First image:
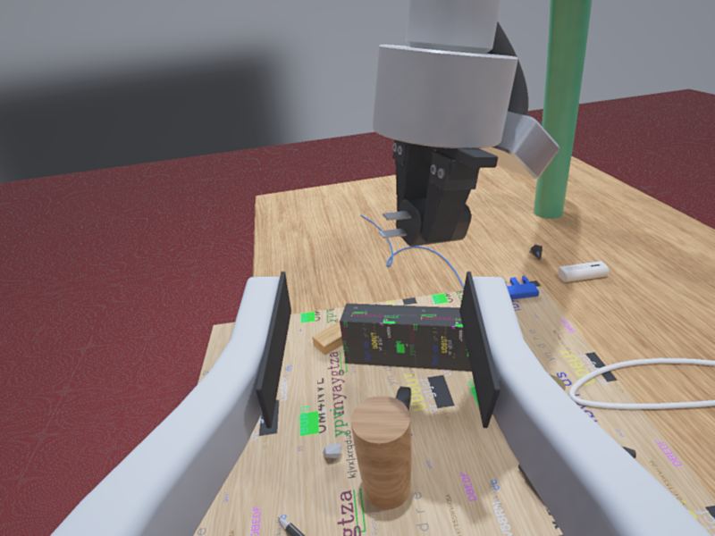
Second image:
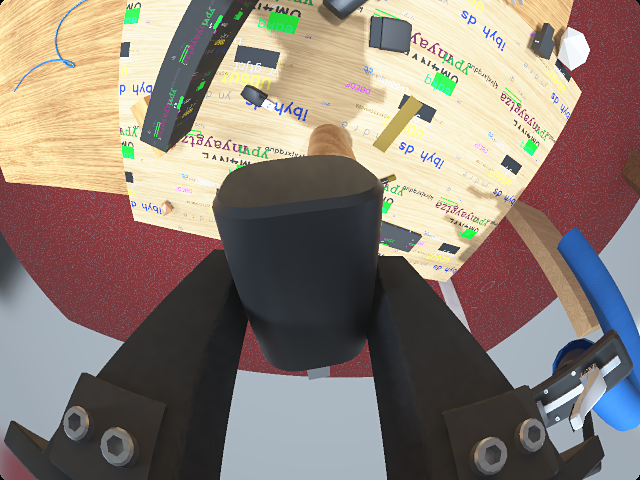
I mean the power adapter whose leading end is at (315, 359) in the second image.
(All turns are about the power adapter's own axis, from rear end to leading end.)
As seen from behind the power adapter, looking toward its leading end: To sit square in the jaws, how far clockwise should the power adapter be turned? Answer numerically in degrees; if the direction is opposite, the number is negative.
10
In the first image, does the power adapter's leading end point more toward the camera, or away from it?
toward
